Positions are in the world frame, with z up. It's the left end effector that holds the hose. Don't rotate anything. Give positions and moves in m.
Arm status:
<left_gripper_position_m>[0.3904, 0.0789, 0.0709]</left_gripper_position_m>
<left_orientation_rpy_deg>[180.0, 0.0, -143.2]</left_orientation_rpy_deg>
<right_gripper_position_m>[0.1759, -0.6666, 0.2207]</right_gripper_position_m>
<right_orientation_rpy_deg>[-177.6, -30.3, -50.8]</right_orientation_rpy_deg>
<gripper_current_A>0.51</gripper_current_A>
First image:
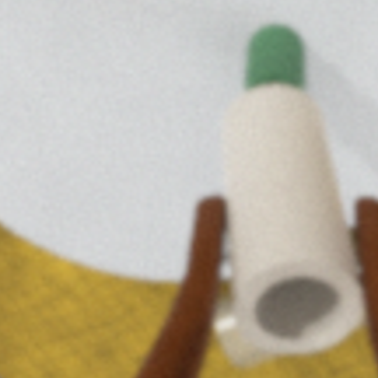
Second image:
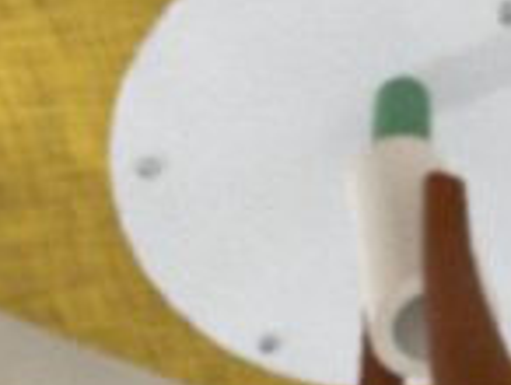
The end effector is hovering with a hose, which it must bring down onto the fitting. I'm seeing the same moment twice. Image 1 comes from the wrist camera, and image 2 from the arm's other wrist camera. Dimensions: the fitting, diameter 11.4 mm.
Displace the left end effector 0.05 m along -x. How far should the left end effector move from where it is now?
[-0.0500, 0.0000, 0.0000]
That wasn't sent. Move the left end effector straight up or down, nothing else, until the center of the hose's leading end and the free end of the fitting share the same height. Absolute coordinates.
[0.3904, 0.0789, 0.0592]
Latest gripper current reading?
0.51 A
